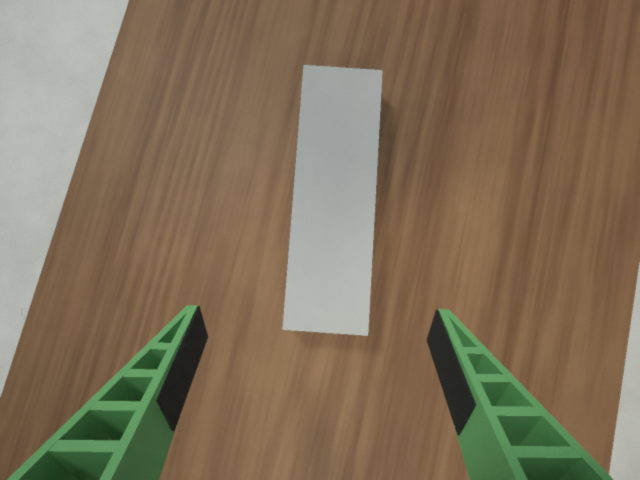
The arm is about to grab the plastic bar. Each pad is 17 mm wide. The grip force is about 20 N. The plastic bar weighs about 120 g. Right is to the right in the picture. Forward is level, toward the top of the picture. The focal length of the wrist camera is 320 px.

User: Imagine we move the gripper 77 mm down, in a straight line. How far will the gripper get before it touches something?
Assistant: About 63 mm

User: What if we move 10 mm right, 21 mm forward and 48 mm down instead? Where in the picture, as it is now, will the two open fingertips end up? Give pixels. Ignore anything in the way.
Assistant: (257, 267) and (416, 269)

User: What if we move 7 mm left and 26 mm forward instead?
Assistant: (188, 253) and (410, 257)

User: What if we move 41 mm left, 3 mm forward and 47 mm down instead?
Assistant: (157, 301) and (319, 303)

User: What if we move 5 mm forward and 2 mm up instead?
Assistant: (203, 308) and (431, 311)
